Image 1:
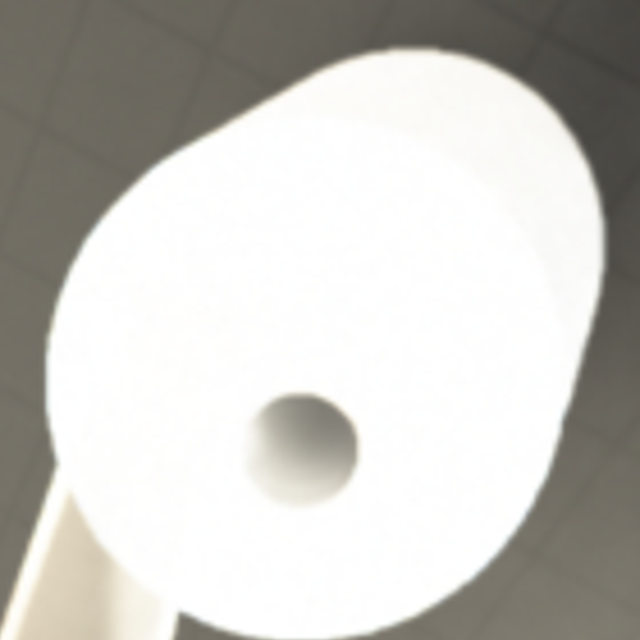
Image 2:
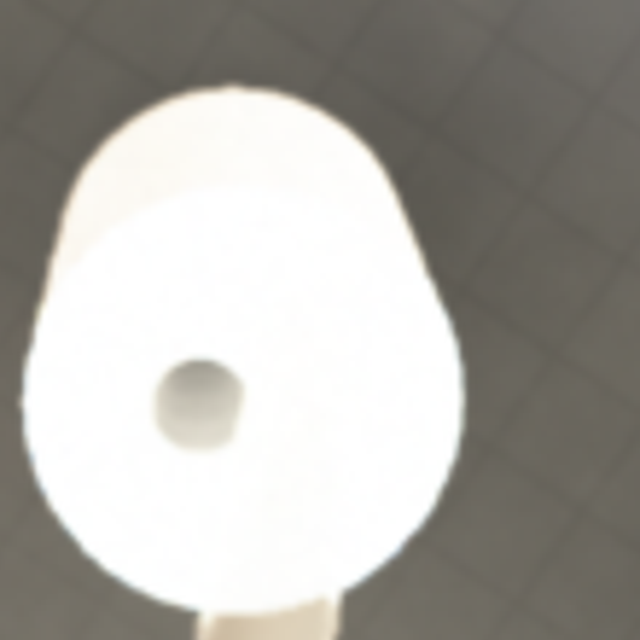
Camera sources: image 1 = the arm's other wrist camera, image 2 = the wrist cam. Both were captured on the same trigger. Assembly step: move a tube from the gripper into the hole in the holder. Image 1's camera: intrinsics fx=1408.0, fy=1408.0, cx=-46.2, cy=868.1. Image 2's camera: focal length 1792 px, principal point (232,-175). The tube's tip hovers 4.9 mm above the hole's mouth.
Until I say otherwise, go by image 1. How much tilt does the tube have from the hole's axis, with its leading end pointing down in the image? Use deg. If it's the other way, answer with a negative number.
-6

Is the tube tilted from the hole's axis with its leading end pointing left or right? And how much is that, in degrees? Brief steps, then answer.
Leading end at (161,354)
30 mm back along its center line: (119,516)
If it were straight, that would be at (37,467)
The difference has a component of 80.9 px right
At about 13.28 px/mm, that's 80.9 / 13.28 = 6.1 mm
Its rear end leans asin(6.1 / 30) = 12° that way, so its leading end points left
Final answer: 12 degrees left

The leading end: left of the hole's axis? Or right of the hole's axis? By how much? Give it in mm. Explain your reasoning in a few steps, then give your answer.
Leading end at (161,354), hole at (297,455)
Gap along the axis ≈ 4.9 mm
Pushed straight in, it lands at (177,340)
Its miss has a component of 132.2 px left
Scale that way ≈ 10.92 px/mm
Offset = 132.2 / 10.92 = 12.1 mm
Final answer: 12.1 mm left

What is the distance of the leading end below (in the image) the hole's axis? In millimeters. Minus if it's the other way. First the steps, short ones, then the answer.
Leading end at (161,354), hole at (297,455)
Gap along the axis ≈ 4.9 mm
Pushed straight in, it lands at (177,340)
Its miss has a component of 98.7 px up in the image
Scale that way ≈ 11.17 px/mm
Offset = 98.7 / 11.17 = 8.8 mm
Final answer: -8.8
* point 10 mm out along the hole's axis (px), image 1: (270,493)
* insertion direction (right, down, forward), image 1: [0.41, -0.54, 0.74]
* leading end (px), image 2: (311,333)
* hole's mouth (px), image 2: (200,409)
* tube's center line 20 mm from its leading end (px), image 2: (294,445)
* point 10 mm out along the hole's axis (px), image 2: (200,448)
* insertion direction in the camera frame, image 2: [-0.02, -0.07, 1.00]
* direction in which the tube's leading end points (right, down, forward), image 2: [0.12, -0.24, 0.96]
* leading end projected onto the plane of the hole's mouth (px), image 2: (307,317)
